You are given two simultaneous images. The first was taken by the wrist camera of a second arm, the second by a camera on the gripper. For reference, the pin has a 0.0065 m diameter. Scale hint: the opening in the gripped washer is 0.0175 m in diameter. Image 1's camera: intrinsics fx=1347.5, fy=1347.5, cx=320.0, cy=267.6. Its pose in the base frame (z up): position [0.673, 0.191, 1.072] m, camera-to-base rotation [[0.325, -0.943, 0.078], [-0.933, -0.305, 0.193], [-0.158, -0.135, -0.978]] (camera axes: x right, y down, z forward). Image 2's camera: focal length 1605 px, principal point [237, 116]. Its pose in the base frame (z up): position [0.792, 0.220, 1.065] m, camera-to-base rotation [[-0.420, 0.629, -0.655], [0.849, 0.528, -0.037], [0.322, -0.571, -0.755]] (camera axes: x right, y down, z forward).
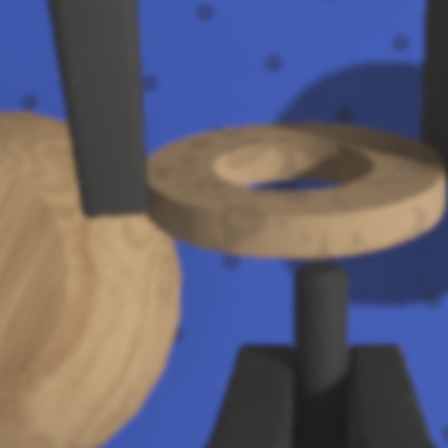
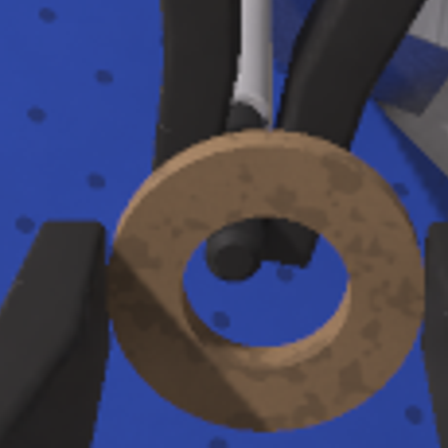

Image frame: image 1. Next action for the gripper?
It's lined up and straight, so slide it straight on.
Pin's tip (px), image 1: [320, 266]
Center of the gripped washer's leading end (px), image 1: [294, 204]
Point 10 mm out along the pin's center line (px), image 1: [320, 184]
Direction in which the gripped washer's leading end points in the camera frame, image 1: [0.00, 0.93, 0.38]
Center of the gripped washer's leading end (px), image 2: [265, 274]
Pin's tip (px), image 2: [233, 261]
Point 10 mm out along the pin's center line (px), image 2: [231, 303]
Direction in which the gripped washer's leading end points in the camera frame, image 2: [0.01, -0.36, 0.93]
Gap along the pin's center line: 9 mm
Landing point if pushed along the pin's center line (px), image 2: [265, 237]
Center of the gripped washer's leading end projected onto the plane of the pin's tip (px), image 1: [294, 278]

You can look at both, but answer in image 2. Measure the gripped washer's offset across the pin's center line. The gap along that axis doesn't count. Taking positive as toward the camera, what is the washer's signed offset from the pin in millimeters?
+3 mm
